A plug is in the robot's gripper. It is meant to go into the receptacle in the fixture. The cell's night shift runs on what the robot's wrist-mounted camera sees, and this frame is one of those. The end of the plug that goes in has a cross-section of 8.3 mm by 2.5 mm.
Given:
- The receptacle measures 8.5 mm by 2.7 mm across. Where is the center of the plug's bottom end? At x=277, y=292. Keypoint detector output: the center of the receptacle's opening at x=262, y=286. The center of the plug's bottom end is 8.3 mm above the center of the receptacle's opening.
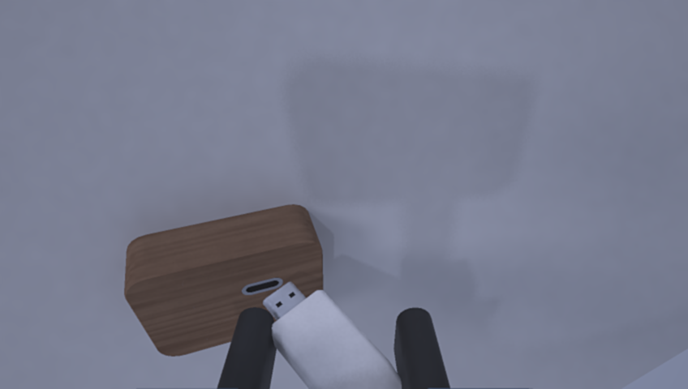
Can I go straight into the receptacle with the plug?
Not yet. Swing the plug's back end 24° to the left and 7° nearer to the camera, pivoting on its tip. Move the plug 3.0 mm to the left and 8.0 mm further from the camera. Then guide it straight in.

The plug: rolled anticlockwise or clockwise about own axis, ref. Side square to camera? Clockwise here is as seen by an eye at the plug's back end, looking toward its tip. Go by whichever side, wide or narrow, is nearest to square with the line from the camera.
Clockwise

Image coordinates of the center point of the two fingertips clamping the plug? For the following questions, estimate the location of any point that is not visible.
x=335, y=331

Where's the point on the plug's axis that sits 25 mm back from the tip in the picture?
x=350, y=376

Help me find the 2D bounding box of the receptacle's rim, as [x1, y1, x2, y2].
[245, 280, 278, 292]

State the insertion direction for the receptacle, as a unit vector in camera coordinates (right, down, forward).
[-0.32, -0.66, 0.68]

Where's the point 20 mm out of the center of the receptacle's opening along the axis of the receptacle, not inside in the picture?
x=278, y=358

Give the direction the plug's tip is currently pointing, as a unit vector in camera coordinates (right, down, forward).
[-0.67, -0.59, 0.44]

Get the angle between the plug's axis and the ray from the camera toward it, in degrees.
66°

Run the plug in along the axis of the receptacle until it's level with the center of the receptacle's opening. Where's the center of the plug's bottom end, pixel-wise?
x=270, y=264
